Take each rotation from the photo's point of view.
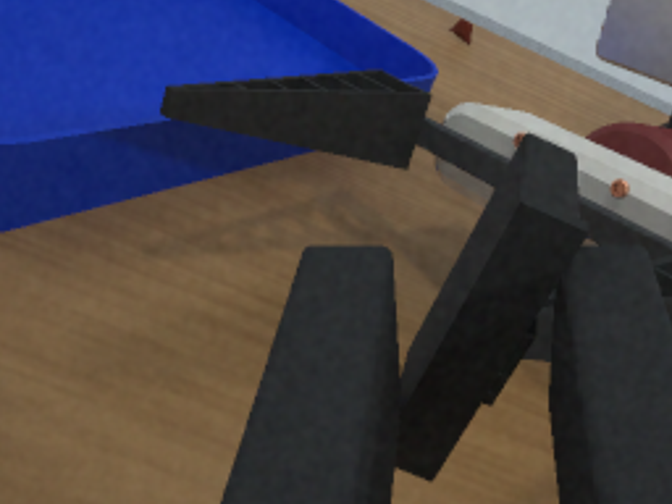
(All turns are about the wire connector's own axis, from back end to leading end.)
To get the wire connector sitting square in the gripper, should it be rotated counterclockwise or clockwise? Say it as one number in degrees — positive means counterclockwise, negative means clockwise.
24
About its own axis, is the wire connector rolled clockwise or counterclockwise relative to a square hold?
Clockwise
